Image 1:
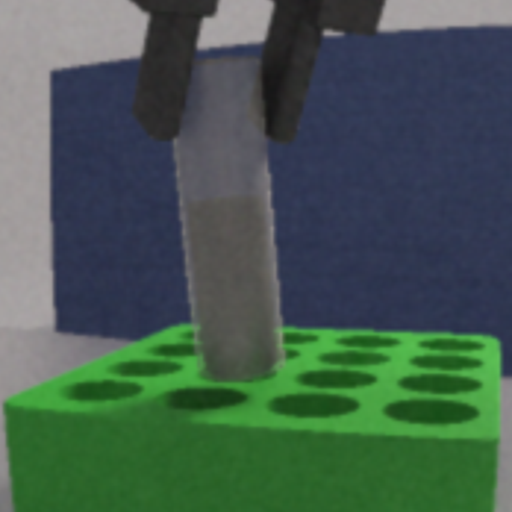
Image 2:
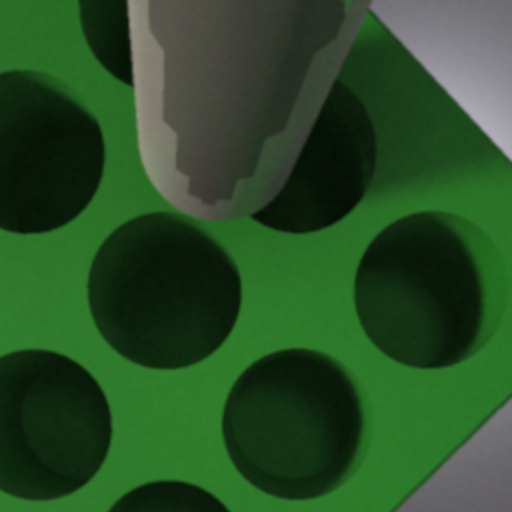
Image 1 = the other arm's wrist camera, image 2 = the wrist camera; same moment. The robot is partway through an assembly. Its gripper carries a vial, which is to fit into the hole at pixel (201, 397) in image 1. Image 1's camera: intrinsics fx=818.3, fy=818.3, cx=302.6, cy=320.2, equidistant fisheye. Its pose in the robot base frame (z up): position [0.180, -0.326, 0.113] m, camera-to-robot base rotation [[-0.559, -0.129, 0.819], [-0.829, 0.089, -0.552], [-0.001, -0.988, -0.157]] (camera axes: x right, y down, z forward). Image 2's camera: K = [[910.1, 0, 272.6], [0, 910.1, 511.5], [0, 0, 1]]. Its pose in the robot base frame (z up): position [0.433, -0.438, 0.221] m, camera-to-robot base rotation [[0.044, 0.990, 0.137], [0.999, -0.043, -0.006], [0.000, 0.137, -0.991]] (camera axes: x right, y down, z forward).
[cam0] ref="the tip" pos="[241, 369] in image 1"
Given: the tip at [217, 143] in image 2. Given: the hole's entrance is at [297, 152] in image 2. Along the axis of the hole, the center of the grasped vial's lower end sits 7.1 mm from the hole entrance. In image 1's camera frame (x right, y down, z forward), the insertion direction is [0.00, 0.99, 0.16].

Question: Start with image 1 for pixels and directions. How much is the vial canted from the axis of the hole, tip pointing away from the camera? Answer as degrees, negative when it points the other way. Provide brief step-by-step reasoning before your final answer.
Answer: If it were straight, the vial would be seen about 78° from end-on
It's seen about 71° from end-on
Its top leans 78 - 71 = 7° toward the camera, so its tip points away from the camera
=> 7
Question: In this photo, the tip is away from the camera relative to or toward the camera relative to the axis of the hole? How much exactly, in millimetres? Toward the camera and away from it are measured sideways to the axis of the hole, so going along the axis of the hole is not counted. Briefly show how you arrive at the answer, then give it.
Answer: Image 1: tip at [241, 369], hole at [201, 397]
Image 2: tip at [217, 143], hole at [297, 152]
Let g be the gap along the axis, d the offset away from image 1's camera, and s the offset to the right in image 1
s ≈ 12.4 mm
In image 1 it looks 8.3 mm out along the axis: 0.97 g + 0.25 d - 0.01 s = 8.3
In image 2 it looks 0.0 mm out along the axis: 0.24 g - 0.92 d + 0.32 s = 0.0
Solving: g = 7.1 mm, d = 6.2 mm
=> 6.2 mm away
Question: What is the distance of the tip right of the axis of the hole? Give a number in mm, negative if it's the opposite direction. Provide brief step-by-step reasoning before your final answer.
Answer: Tip at [241, 369], hole at [201, 397]
Gap along the axis ≈ 7.1 mm
Pushed straight in, it lands at [241, 391]
Its miss has a component of 40.9 px right
Scale that way ≈ 3.3 px/mm
Offset = 40.9 / 3.3 = 12.4 mm
=> 12.4
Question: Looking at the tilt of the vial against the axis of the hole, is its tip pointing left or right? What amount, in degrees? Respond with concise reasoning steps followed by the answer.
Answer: Tip at [241, 369]
50 mm back along its center line: [225, 206]
If it were straight, that would be at [239, 204]
The difference has a component of 14.2 px left
At about 3.4 px/mm, that's 14.2 / 3.4 = 4.2 mm
Its top leans asin(4.2 / 50) = 5° that way, so its tip points right
=> 5° right
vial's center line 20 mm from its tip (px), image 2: [225, 99]
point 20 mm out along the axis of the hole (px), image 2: [301, 119]
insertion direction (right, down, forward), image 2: [0.00, -0.14, 0.99]
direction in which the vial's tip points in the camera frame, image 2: [-0.12, -0.08, 0.99]
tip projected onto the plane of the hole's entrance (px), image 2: [219, 153]
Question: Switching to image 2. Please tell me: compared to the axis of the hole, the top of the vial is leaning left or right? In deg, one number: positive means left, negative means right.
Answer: -7
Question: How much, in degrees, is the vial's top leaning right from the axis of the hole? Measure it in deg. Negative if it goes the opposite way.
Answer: 7
